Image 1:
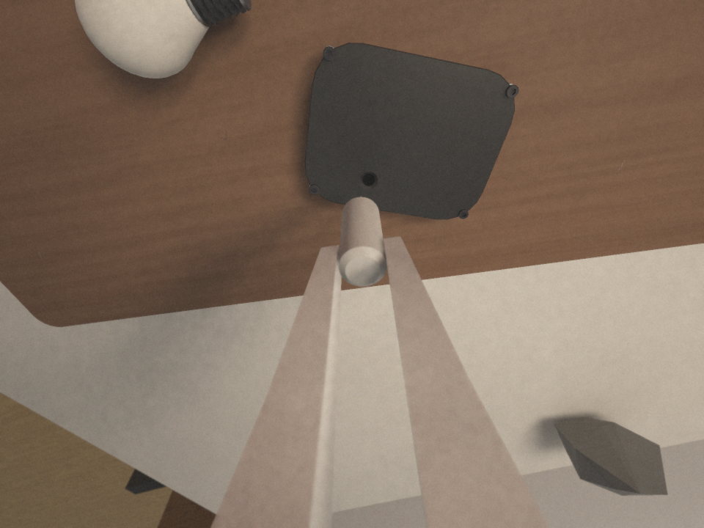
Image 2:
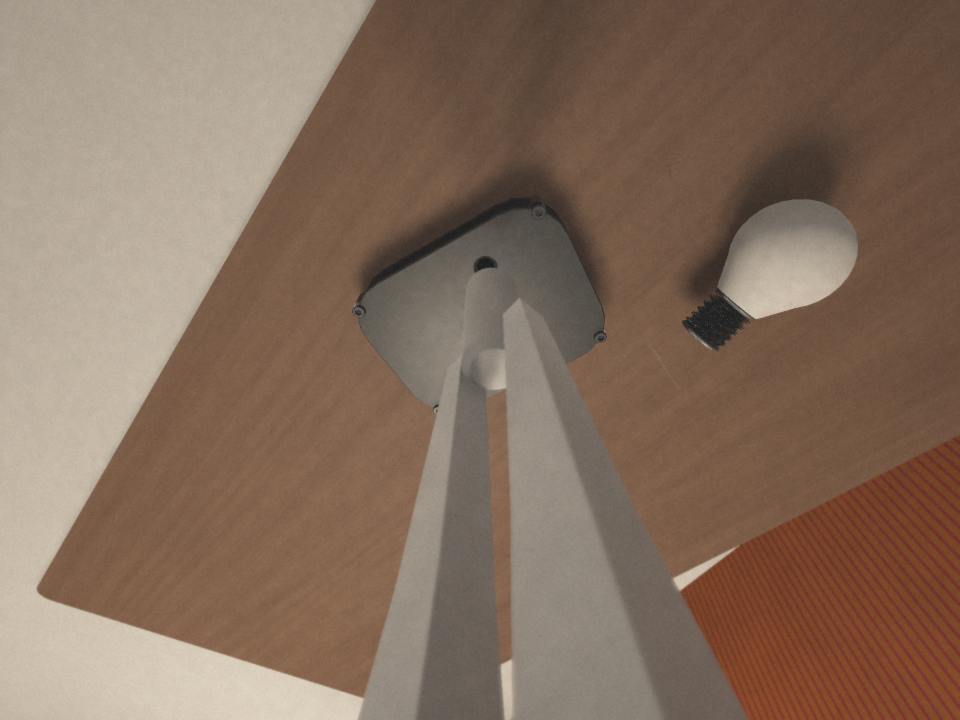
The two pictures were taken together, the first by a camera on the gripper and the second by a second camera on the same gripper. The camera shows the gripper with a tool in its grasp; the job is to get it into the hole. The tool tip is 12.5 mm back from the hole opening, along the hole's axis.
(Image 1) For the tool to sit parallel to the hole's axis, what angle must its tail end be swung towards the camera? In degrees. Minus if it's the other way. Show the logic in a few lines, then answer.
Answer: If it were straight, the tool would be seen about 23° from end-on
It's seen about 23° from end-on
Its tail end leans 23 - 23 = 0°
Answer: 0
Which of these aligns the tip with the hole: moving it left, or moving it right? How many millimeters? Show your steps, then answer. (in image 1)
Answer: Tip at [359, 197], hole at [368, 180]
Gap along the axis ≈ 12.5 mm
Pushed straight in, it lands at [359, 186]
Its miss has a component of 9.6 px left
Scale that way ≈ 2.18 px/mm
Offset = 9.6 / 2.18 = 4.4 mm
Answer: 4.4 mm right
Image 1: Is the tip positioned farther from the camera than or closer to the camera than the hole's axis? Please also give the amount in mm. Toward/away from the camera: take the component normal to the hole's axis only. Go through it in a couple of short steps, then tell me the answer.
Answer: Image 1: tip at [359, 197], hole at [368, 180]
Image 2: tip at [490, 268], hole at [485, 267]
Let g be the gap along the axis, d the offset away from image 1's camera, and s the offset to the right in image 1
s ≈ -4.4 mm
In image 1 it looks 6.4 mm out along the axis: 0.34 g + 0.94 d + 0.04 s = 6.4
In image 2 it looks 0.3 mm out along the axis: 0.38 g - 0.67 d + 0.64 s = 0.3
Solving: g = 12.5 mm, d = 2.5 mm
Answer: 2.5 mm farther
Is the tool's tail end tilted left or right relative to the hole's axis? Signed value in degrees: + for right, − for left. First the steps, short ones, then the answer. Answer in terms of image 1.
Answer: Tip at [359, 197]
50 mm back along its center line: [362, 262]
If it were straight, that would be at [362, 262]
The difference has a component of 0.0 px left
At about 3.33 px/mm, that's 0.0 / 3.33 = 0.0 mm
Its tail end leans asin(0.0 / 50) = 0° that way
Answer: 0
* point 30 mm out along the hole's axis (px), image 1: [371, 208]
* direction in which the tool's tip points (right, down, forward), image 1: [0.00, -0.55, 0.83]
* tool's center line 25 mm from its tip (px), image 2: [491, 304]
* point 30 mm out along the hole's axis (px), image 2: [486, 307]
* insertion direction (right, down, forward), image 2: [0.00, -0.55, 0.83]
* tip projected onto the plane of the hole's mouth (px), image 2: [489, 254]
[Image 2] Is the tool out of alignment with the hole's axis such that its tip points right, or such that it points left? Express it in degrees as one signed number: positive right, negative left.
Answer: 0
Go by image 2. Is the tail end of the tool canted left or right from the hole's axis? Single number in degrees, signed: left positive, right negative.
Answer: 0
